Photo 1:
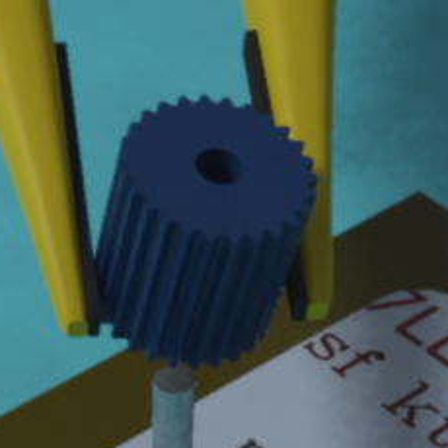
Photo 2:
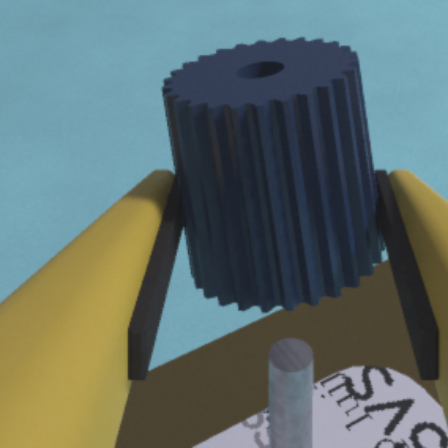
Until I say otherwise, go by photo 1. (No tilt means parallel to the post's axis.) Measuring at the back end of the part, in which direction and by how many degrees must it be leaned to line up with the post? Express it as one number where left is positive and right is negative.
+10°
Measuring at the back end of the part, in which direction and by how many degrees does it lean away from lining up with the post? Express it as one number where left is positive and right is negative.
-10°
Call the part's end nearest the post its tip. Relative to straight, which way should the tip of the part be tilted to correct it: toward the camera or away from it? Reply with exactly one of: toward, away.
toward
